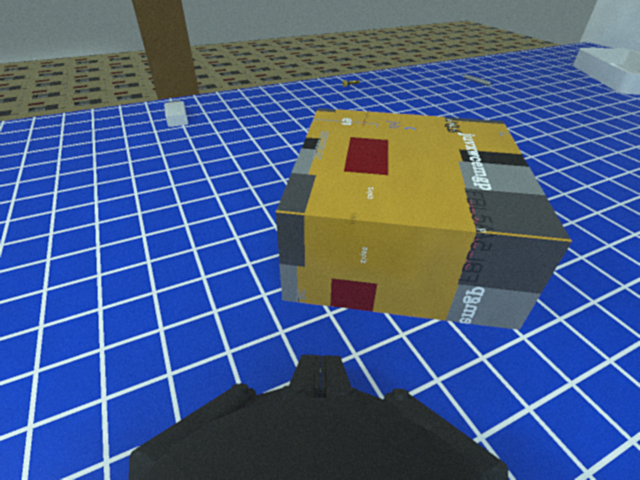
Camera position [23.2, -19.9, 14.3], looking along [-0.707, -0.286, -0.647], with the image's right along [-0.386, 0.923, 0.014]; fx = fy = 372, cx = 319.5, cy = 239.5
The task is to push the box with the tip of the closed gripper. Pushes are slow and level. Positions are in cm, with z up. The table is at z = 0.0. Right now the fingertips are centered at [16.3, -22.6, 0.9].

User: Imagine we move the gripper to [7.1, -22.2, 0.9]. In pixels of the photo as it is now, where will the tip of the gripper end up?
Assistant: [390, 241]

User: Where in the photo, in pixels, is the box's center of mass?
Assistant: [403, 202]

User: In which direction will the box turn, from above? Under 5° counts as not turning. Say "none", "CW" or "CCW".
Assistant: none
